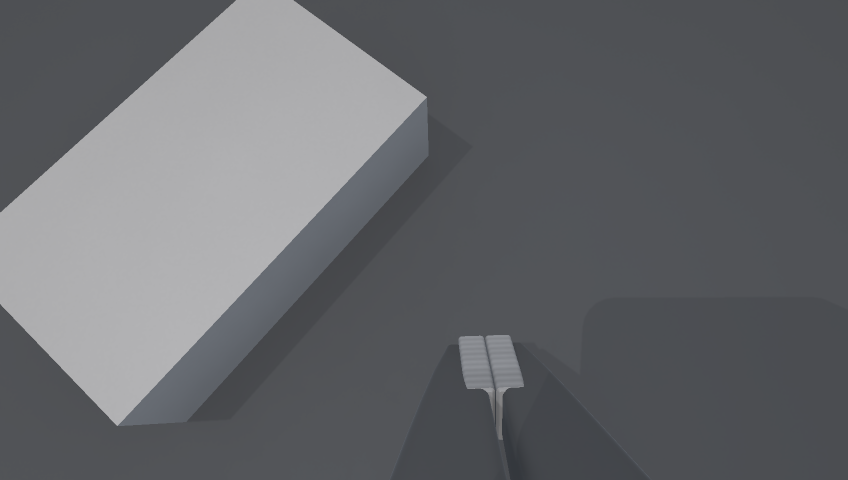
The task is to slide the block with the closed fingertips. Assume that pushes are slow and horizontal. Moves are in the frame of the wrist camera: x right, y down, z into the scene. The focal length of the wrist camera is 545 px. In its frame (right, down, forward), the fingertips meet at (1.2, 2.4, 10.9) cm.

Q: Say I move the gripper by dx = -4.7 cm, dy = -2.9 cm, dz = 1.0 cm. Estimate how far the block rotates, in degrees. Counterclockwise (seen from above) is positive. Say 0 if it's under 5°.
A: 0
